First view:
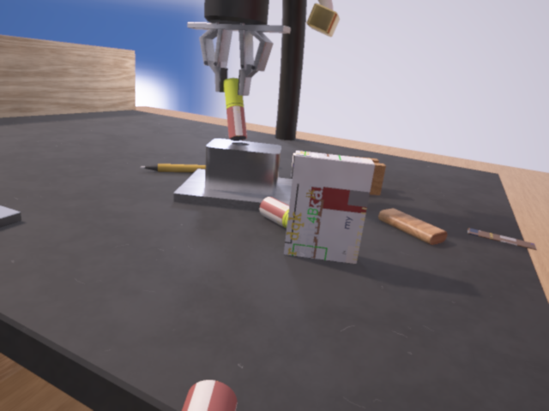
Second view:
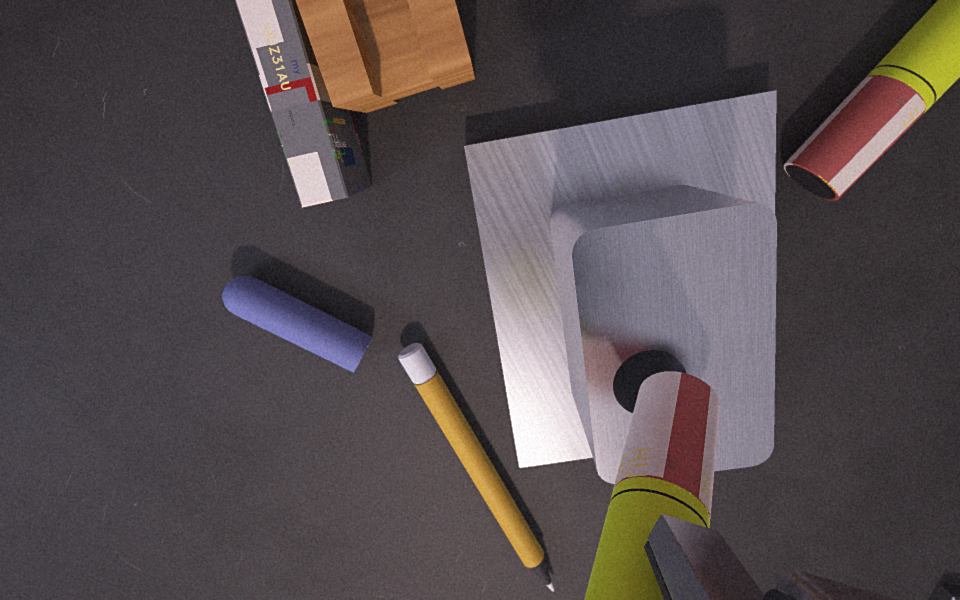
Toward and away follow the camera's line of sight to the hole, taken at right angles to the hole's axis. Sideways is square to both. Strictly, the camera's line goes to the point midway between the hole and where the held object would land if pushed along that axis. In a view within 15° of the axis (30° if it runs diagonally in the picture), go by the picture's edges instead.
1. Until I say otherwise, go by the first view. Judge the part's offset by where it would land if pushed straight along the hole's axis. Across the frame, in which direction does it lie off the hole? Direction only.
left

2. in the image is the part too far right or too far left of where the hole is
too far left

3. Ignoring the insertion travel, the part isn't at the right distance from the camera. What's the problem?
It's too close to the camera.

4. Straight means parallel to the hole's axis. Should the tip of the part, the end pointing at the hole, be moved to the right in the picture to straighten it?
No

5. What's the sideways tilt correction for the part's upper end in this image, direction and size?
Right, 9°

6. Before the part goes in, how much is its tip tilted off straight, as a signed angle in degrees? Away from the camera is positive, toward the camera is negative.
-29°

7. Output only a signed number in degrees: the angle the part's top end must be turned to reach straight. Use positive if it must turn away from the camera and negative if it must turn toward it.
-29
